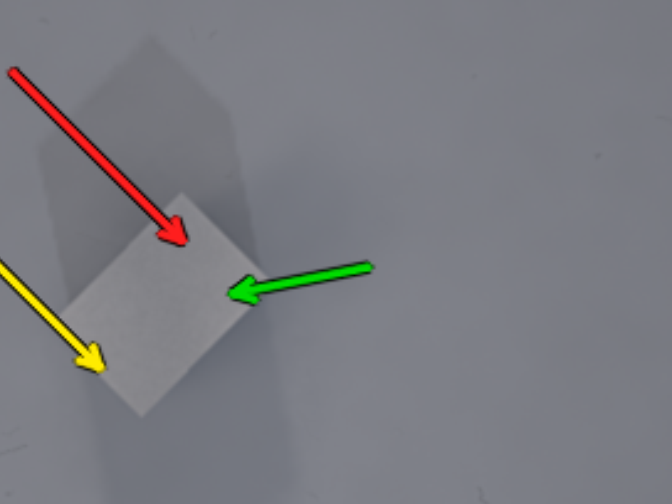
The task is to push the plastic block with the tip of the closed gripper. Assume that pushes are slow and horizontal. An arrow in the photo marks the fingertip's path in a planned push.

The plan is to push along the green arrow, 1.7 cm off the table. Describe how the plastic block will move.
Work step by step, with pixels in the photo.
The push goes from (368, 267) to (233, 293).
In the photo, it goes mostly left.
The center of mass is at (165, 306).
The push's line passes through the center of mass.
Pushing left, through the center of mass, slides it with almost no turn.
Answer: It slides along with almost no turn.
